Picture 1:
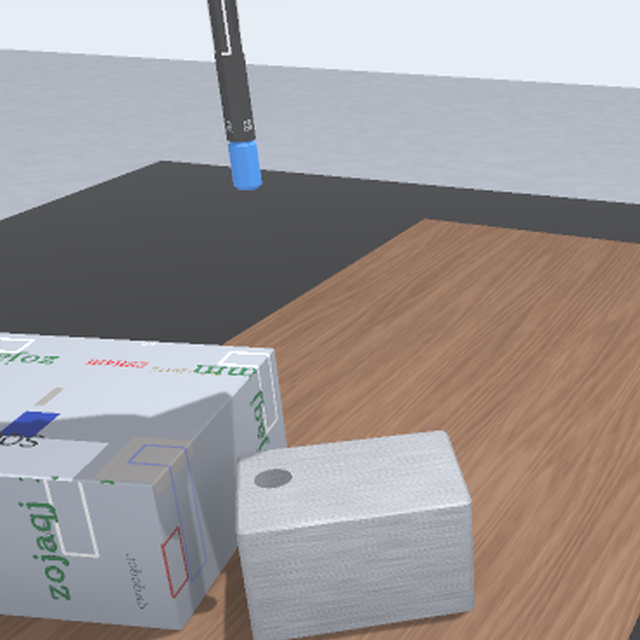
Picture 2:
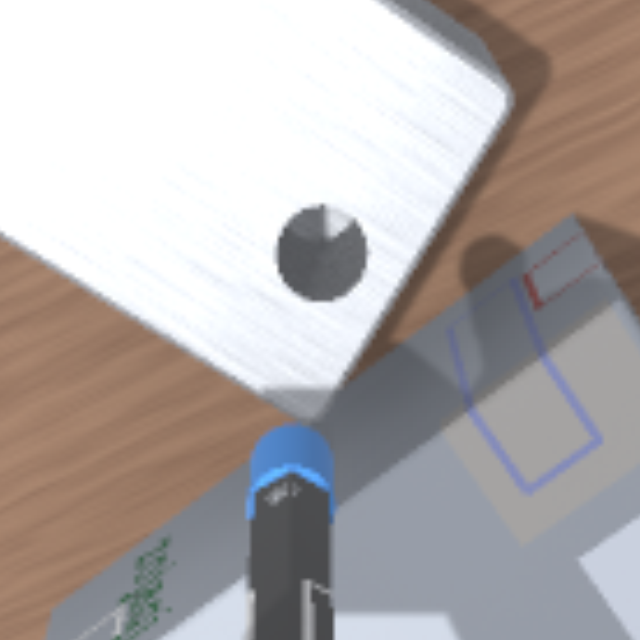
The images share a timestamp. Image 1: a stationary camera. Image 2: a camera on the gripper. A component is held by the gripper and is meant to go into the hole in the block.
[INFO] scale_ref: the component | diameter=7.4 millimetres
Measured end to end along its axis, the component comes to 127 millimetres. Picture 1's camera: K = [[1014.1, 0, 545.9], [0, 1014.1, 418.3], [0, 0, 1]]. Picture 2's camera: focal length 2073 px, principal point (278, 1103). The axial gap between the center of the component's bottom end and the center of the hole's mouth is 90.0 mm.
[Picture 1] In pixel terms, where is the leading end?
(248, 188)
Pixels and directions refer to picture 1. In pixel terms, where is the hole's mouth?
(273, 478)
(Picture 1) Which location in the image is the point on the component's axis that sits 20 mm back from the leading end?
(237, 111)
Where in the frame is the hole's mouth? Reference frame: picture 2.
(321, 254)
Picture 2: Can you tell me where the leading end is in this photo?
(292, 462)
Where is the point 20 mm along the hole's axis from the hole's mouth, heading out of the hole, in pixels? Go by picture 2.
(324, 291)
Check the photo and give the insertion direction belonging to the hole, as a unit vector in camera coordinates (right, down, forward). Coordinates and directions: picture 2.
[0.00, -0.56, 0.83]
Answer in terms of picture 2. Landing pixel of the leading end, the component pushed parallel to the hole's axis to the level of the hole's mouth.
(290, 244)
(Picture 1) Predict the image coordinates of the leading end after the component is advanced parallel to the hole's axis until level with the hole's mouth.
(286, 475)
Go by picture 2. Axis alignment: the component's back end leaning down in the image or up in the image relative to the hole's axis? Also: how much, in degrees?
2° down
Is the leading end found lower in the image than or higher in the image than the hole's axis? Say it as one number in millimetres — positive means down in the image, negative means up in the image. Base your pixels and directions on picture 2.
-1
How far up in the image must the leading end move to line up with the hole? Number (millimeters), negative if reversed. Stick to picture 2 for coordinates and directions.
-1
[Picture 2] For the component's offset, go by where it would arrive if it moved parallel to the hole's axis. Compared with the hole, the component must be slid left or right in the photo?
Right
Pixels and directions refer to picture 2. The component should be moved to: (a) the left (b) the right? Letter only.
b
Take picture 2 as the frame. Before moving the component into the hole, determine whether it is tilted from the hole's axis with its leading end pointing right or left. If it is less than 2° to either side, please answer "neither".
neither
